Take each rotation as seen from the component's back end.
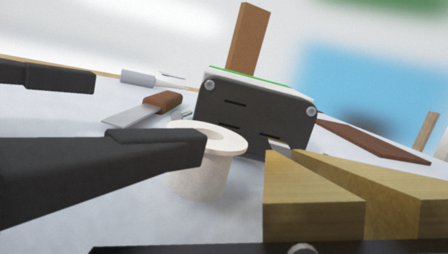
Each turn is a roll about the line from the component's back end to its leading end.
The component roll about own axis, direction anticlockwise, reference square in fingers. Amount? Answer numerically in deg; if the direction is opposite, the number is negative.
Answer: -17.5
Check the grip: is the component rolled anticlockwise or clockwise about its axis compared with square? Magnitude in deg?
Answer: 17.5 degrees clockwise
